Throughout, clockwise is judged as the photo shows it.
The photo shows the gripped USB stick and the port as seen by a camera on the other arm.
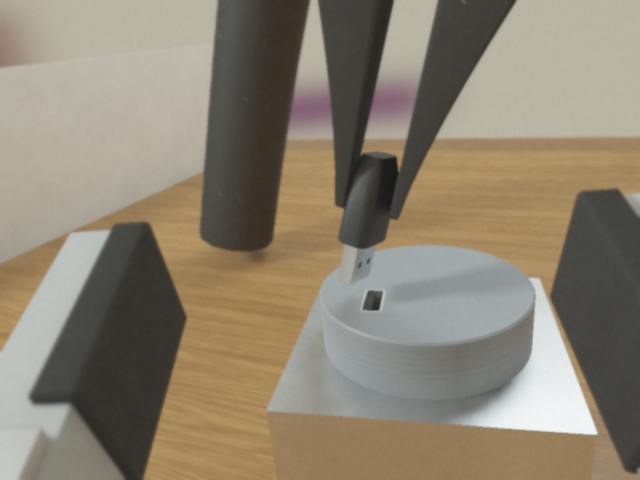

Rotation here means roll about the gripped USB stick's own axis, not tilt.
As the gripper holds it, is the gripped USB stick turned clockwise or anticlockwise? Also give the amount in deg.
21.0 deg clockwise
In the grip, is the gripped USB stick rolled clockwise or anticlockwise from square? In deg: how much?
21.0 deg clockwise
